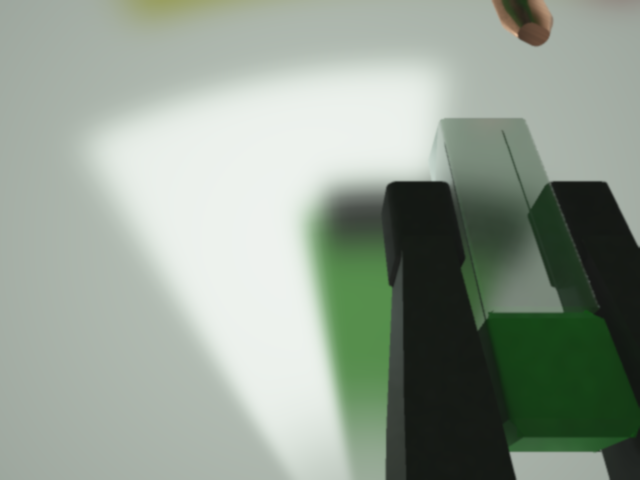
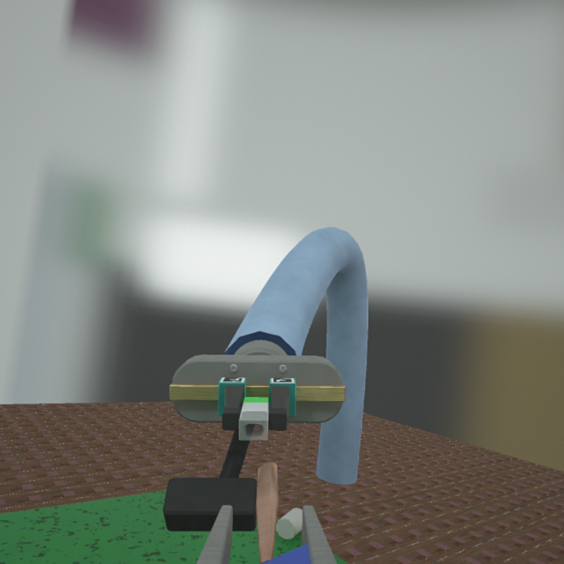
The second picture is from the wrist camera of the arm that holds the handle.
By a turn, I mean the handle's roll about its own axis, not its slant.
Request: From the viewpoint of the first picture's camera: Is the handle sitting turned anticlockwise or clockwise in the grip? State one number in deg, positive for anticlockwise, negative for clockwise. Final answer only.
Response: -24
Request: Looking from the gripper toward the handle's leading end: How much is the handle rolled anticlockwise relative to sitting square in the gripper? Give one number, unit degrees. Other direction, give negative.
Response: +24
